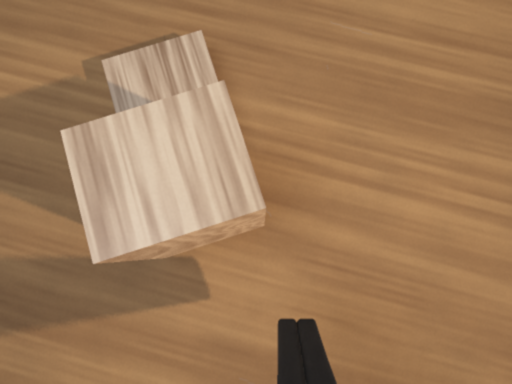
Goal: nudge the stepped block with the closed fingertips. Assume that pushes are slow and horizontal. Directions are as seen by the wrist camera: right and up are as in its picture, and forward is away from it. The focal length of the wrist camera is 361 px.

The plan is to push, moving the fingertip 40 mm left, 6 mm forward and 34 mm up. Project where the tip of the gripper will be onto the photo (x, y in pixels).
[164, 218]

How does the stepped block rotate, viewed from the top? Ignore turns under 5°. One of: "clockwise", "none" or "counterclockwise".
clockwise

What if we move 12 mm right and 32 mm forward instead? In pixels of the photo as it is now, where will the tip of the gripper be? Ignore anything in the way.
[316, 302]

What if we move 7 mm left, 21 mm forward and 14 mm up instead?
[270, 273]

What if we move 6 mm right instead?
[314, 336]

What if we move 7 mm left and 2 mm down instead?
[270, 344]
